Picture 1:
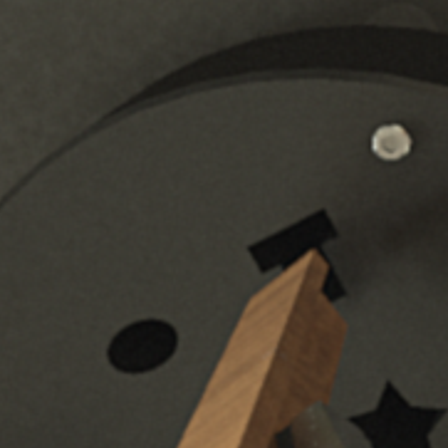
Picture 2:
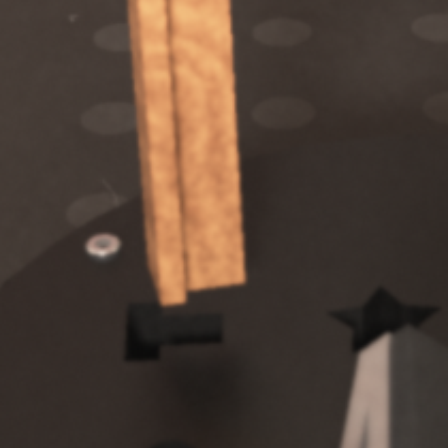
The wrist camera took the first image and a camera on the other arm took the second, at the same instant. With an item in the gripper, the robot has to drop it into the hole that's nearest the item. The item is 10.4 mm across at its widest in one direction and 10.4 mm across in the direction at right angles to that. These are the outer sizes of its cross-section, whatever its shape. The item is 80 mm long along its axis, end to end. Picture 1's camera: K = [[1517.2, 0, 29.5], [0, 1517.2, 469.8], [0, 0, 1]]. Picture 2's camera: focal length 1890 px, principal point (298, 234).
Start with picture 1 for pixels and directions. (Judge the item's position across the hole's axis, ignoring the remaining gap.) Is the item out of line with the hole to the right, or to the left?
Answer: right
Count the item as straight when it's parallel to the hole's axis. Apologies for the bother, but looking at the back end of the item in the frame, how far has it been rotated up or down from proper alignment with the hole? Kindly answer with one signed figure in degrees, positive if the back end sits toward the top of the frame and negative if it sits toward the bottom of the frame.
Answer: +5°
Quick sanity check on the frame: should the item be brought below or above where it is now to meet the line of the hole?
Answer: Above
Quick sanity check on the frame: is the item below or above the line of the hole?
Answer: Below
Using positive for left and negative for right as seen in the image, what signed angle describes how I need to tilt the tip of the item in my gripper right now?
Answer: -6°
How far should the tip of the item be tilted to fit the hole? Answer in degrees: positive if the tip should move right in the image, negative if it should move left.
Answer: +6°
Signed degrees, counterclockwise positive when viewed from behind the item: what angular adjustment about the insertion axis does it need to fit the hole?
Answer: -11
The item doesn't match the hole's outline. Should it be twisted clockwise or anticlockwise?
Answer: clockwise
